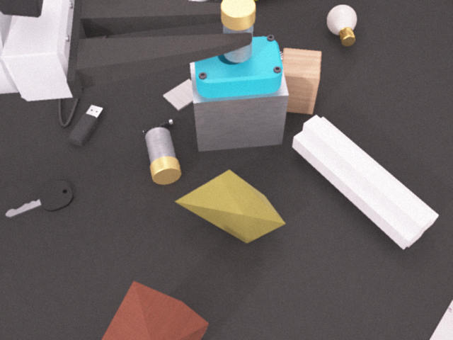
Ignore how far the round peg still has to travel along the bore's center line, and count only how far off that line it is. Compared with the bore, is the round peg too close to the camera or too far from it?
Too close
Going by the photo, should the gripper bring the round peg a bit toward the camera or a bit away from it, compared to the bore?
A bit away from the camera, 3.5 mm.
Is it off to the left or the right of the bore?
right
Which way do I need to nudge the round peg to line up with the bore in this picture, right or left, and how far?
Left, 4.7 mm
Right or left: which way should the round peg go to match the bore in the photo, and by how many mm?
Left, 4.7 mm
